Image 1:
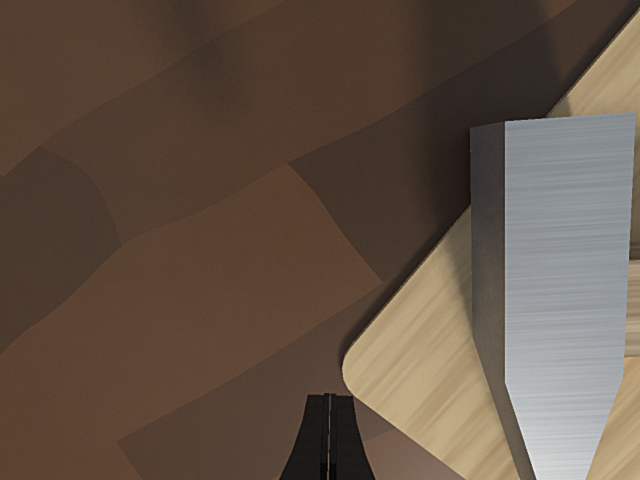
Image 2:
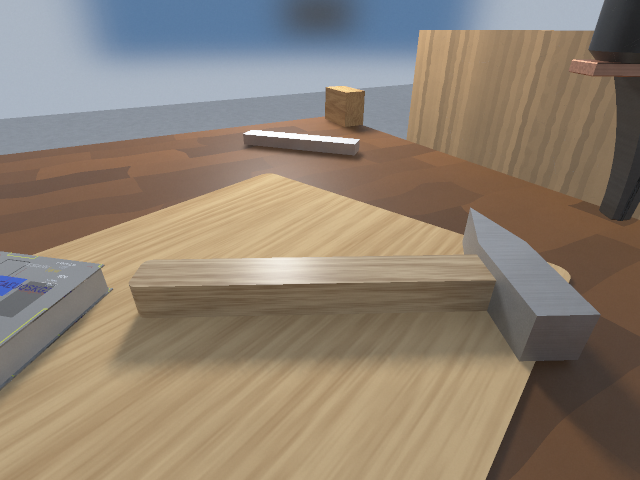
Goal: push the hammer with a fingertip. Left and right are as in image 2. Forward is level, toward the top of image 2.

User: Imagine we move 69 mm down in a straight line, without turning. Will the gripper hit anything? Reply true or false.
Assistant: true
